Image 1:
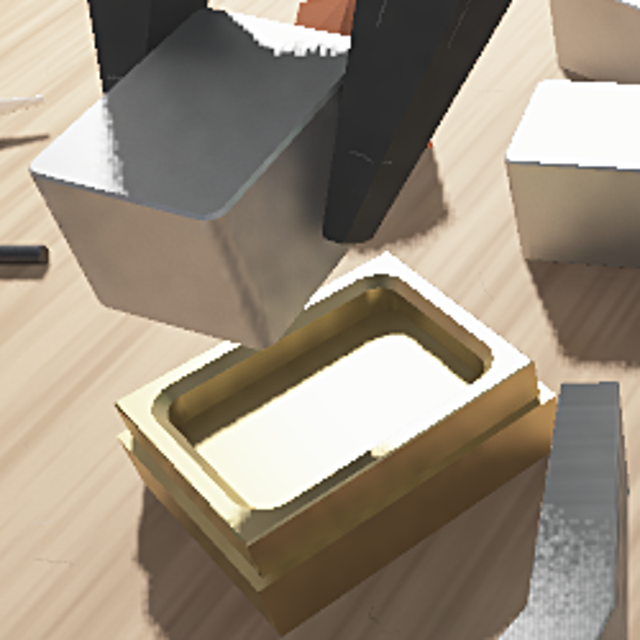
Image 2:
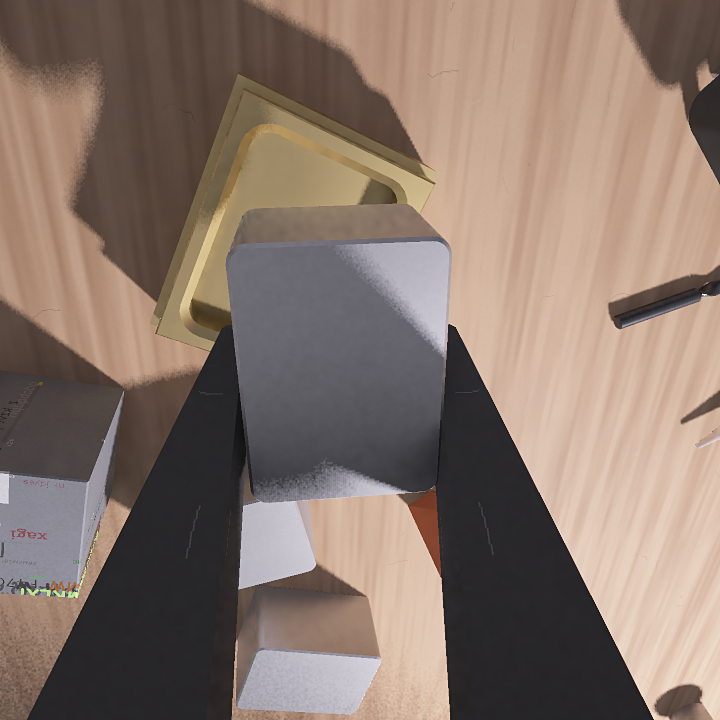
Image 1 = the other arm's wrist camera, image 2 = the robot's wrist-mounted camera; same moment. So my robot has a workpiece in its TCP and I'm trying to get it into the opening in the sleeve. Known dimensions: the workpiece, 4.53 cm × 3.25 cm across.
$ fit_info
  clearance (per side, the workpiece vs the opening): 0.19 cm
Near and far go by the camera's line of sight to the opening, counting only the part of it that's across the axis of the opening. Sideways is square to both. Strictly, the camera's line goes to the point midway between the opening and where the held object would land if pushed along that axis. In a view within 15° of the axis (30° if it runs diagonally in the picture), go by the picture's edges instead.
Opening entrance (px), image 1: (324, 381)
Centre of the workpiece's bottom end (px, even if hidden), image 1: (258, 238)
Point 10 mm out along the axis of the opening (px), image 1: (309, 340)
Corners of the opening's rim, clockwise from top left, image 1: (153, 401), (380, 273), (493, 361), (257, 510)
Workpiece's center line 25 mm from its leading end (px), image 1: (210, 110)
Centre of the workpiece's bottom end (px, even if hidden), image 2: (333, 321)
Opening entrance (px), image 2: (292, 260)
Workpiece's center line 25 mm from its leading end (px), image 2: (343, 379)
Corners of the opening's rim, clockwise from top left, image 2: (257, 125), (406, 195), (320, 370), (182, 323)
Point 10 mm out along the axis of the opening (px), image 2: (294, 275)
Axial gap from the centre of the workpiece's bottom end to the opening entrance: 28.0 mm
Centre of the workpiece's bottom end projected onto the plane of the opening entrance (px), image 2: (319, 273)
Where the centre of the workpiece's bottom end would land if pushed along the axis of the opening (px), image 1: (305, 361)
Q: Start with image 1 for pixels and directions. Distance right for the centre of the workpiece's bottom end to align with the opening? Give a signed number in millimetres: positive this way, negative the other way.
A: 1.9
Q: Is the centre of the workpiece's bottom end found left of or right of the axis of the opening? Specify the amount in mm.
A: Left, 1.9 mm
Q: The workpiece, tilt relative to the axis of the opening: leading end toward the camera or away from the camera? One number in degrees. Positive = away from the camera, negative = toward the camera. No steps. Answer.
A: 4
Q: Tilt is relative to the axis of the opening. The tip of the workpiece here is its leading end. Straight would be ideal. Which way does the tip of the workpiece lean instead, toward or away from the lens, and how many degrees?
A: Away from the lens, 4°
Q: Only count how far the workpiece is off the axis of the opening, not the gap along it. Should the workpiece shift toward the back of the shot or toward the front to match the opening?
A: Toward the front
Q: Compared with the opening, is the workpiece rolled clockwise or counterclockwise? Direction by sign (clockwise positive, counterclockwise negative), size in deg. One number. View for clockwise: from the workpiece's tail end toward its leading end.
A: -26
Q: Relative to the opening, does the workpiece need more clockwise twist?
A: Yes.
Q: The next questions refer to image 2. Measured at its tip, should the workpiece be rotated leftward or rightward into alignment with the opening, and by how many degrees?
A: Leftward, 3°
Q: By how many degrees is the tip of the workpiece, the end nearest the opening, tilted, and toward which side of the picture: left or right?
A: 3° to the right
